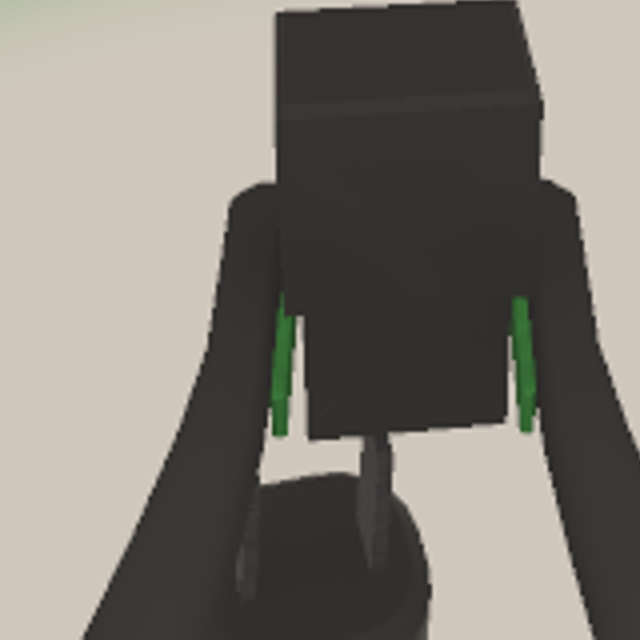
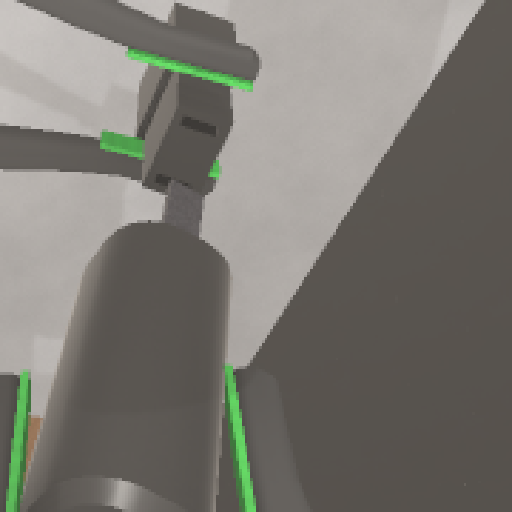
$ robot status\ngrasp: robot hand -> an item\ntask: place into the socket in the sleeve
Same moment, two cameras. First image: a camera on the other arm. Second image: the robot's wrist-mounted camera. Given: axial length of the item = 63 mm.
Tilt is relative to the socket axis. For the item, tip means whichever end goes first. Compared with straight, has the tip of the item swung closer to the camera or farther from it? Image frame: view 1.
farther
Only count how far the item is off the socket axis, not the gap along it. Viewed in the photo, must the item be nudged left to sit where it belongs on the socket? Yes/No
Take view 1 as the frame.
No
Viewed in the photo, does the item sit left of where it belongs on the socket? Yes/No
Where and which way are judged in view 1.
Yes
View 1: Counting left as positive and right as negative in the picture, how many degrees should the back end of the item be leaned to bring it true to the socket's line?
-3.7°
